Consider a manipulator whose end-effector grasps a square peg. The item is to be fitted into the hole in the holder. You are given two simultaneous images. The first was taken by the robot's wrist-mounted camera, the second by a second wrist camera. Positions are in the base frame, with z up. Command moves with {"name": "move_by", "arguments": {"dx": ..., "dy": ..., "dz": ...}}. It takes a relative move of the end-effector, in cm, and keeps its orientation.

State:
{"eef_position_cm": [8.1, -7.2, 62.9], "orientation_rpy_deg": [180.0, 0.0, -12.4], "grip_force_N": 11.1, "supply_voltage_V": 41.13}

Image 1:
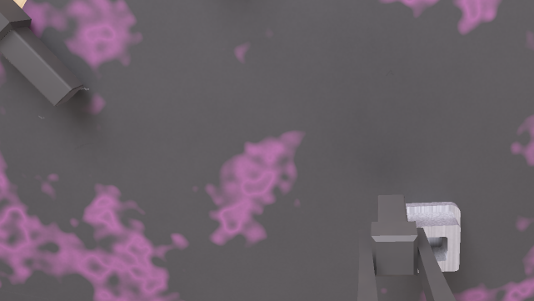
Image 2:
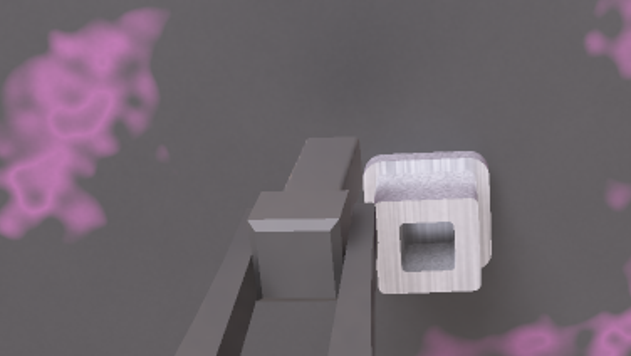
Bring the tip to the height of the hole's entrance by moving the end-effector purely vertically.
{"name": "move_by", "arguments": {"dx": 0.0, "dy": 0.0, "dz": 0.0}}
